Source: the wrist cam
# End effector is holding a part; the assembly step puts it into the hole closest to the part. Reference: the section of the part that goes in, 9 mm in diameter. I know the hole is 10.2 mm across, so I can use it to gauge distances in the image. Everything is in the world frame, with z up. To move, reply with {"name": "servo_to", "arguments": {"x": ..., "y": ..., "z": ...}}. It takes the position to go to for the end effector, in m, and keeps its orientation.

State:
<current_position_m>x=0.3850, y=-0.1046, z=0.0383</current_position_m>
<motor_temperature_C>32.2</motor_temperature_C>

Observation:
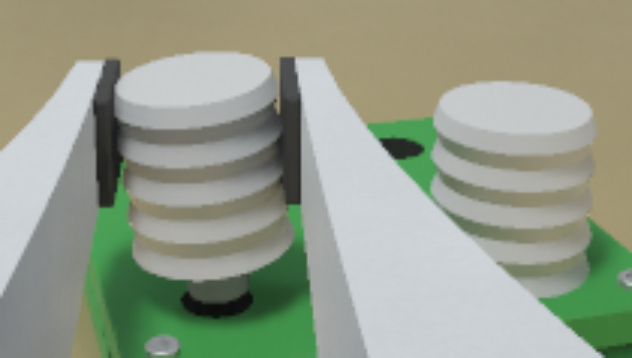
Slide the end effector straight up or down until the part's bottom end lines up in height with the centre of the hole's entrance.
{"name": "servo_to", "arguments": {"x": 0.3850, "y": -0.1046, "z": 0.0377}}
